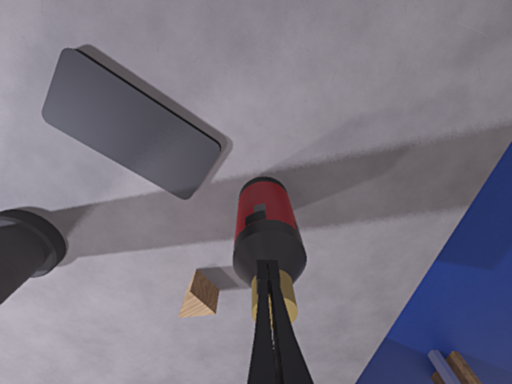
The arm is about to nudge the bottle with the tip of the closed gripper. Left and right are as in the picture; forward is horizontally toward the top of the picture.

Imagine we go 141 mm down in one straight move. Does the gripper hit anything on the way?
Yes
